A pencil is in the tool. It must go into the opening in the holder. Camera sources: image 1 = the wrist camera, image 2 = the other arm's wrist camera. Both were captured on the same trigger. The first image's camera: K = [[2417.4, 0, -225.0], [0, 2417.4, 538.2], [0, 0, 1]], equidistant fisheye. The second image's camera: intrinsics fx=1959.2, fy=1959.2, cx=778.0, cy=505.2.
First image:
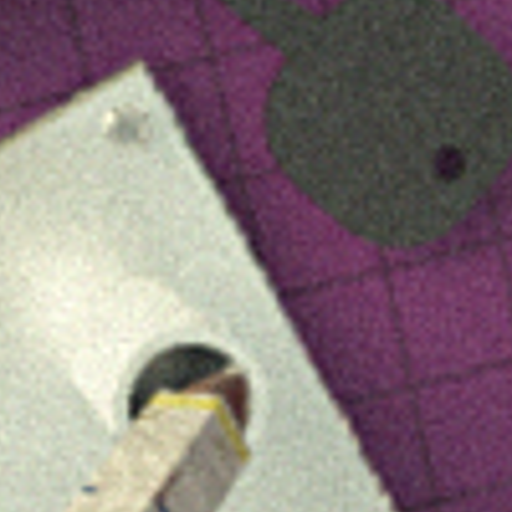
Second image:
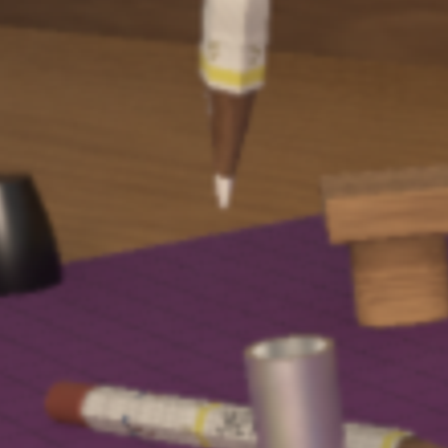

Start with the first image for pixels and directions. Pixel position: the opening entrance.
[190, 405]
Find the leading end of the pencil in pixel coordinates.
[243, 369]
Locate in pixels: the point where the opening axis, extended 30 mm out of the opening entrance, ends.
[250, 468]
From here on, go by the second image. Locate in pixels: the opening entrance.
[289, 348]
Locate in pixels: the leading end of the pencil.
[223, 205]
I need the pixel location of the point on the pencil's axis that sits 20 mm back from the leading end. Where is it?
[230, 96]
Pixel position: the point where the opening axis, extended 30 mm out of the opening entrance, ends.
[266, 175]
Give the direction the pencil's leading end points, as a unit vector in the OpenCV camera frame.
[-0.22, 0.79, 0.58]
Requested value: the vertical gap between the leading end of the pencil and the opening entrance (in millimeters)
25.9
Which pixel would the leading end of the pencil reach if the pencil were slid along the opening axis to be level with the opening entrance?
[244, 355]
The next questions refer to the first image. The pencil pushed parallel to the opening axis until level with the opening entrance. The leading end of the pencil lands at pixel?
[192, 325]
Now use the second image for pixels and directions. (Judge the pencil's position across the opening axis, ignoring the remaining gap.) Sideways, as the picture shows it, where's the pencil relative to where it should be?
Too far left
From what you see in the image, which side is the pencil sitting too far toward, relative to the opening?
The left
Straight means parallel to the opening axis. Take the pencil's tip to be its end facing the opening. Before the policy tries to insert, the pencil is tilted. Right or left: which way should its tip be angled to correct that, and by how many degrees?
Right, 10.2 degrees
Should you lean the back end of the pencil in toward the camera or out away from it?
away
